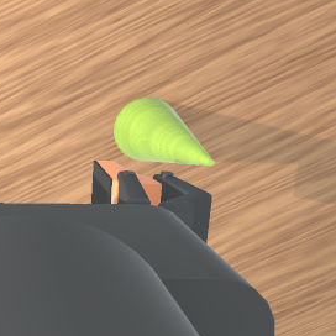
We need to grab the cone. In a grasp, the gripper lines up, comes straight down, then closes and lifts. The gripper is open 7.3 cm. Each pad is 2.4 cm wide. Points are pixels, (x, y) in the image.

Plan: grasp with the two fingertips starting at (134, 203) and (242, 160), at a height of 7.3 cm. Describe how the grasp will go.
A finger catches its edge, and pushes it aside.
